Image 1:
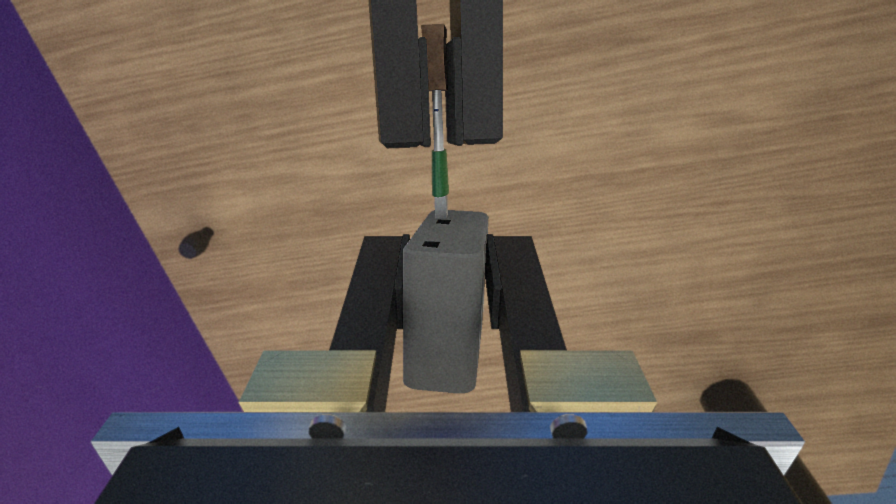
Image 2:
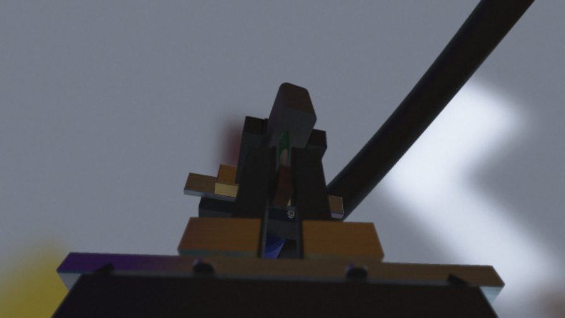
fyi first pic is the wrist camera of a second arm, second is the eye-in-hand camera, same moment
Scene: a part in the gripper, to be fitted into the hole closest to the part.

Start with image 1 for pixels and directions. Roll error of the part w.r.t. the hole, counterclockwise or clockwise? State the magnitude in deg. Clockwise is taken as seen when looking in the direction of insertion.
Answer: Hard to tell from this view: probably between 17° clockwise and 11° counterclockwise. A closer look or another angle would help.
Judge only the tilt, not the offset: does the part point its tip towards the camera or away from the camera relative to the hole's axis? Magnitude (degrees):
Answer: towards, 1°
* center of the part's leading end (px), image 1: [441, 217]
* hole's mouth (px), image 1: [443, 221]
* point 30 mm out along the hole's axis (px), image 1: [446, 100]
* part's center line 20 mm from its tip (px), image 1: [438, 138]
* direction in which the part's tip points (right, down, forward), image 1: [0.03, 0.96, 0.29]
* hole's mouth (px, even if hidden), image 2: [284, 136]
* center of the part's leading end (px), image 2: [284, 135]
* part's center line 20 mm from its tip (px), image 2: [283, 158]
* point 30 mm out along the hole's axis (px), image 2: [288, 174]
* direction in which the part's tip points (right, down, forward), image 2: [0.02, -0.53, 0.85]
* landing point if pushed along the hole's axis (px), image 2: [284, 134]
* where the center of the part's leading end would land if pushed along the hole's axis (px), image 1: [441, 220]
